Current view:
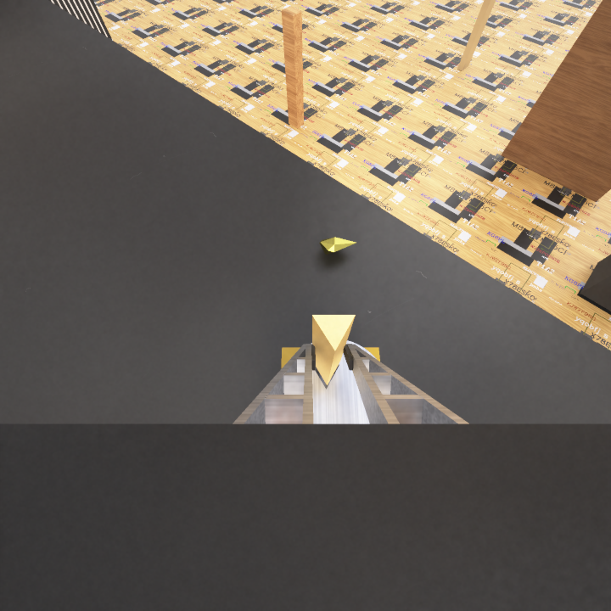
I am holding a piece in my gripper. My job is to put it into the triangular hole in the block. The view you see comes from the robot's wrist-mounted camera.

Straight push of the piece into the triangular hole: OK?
Yes. It's lined up and straight, so slide it straight in.
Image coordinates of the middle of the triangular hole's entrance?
(325, 372)
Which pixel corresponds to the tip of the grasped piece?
(326, 368)
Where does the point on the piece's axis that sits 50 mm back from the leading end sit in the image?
(331, 343)
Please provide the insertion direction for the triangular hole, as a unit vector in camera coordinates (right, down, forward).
[0.00, 0.42, 0.91]
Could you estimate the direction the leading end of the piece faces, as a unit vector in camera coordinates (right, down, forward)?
[0.01, 0.42, 0.91]
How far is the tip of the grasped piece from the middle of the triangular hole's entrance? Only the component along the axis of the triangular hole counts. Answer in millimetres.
Hard to tell when looking along the axis: about 3 to 24 mm. A side view would help.
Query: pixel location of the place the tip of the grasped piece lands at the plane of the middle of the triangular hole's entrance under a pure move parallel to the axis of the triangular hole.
(325, 372)
